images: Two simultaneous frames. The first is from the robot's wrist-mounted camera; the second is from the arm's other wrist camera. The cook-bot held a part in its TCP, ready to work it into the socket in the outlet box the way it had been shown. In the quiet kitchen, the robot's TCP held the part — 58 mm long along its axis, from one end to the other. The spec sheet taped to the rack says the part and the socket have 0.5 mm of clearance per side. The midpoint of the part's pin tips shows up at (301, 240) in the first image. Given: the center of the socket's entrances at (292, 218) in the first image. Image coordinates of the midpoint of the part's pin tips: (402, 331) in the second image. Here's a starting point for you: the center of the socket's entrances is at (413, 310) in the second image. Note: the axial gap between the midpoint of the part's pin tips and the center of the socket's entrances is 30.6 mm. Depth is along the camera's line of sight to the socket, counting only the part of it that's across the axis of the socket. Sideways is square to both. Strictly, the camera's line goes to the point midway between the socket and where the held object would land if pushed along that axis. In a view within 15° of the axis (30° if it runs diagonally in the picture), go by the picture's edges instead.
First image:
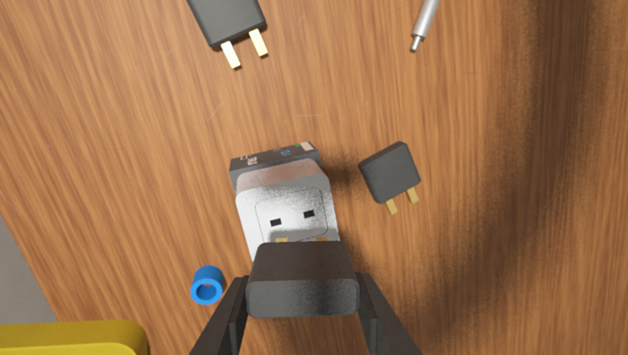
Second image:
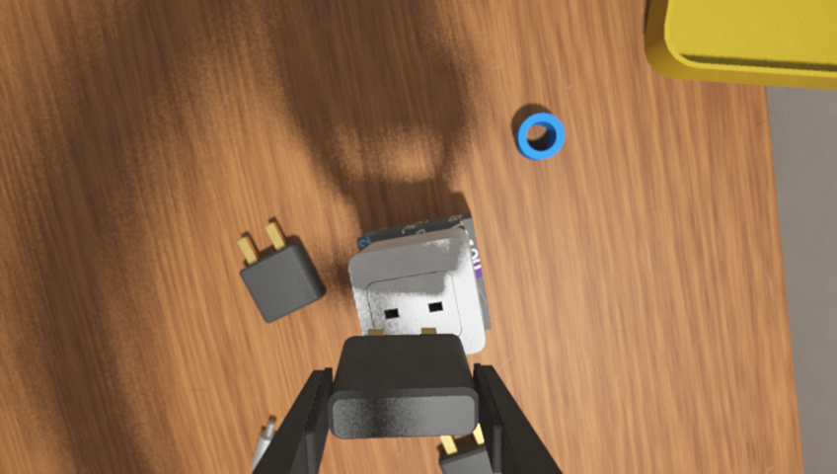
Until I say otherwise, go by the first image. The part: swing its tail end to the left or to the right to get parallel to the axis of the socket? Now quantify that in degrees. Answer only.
Right, 7°

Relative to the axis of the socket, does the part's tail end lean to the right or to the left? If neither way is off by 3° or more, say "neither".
Left

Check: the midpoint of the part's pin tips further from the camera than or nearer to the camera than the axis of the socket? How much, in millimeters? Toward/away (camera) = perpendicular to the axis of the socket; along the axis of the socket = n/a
Further, 0.5 mm

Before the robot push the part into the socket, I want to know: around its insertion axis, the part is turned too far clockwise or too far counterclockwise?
Too far clockwise

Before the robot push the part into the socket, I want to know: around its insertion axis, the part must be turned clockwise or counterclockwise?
Counterclockwise

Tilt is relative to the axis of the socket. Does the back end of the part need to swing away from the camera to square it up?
Yes
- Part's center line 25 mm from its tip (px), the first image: (302, 261)
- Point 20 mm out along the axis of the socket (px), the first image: (297, 232)
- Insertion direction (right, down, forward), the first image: [-0.18, -0.29, 0.94]
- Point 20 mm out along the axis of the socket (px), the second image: (408, 324)
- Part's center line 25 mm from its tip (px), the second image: (403, 361)
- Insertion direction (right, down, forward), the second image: [0.12, -0.14, 0.98]
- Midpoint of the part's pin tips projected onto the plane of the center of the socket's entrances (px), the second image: (411, 310)
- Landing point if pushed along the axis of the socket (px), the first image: (294, 218)

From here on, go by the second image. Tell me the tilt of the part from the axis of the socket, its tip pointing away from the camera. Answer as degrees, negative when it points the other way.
-1
